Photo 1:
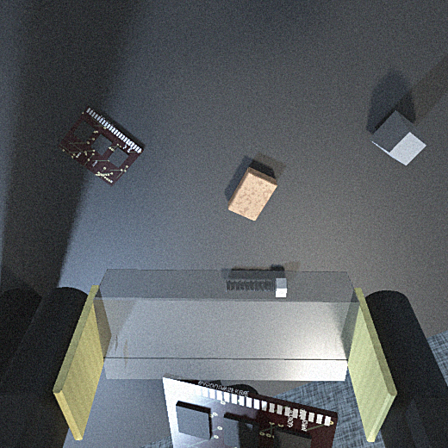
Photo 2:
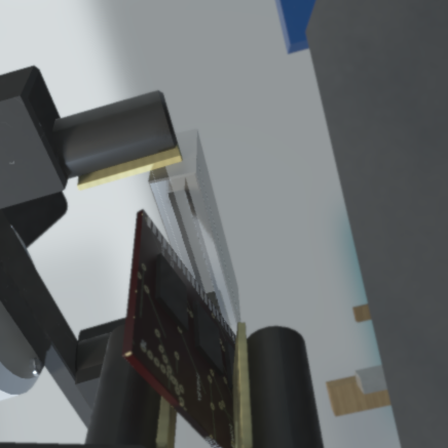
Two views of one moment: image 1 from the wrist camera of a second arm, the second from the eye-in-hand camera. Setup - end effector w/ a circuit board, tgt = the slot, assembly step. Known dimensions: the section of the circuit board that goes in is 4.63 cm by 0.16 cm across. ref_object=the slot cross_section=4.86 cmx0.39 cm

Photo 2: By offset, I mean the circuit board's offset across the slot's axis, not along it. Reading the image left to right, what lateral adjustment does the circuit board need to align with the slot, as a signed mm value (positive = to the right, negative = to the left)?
+1.3 mm
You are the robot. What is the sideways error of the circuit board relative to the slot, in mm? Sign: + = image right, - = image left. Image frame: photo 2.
-1.3 mm
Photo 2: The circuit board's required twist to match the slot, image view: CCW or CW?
CW
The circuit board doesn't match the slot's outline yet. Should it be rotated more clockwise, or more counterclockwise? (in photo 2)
It should be rotated more clockwise.
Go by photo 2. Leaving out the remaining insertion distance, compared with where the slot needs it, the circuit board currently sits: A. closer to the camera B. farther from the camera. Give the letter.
A
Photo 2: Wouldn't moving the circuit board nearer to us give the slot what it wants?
No
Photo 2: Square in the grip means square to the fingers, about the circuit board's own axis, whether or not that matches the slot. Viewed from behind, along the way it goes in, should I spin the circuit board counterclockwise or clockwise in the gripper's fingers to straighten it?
clockwise
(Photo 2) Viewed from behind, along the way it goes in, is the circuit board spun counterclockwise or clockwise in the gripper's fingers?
counterclockwise
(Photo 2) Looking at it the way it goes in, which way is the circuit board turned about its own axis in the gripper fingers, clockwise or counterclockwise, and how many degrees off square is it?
30° counterclockwise
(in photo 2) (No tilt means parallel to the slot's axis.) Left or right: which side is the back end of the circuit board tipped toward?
Right
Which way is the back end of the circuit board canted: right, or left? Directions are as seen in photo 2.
It's canted right.
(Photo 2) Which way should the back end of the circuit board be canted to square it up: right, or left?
It should be canted left.
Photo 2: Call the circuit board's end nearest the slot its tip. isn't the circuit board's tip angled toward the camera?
no
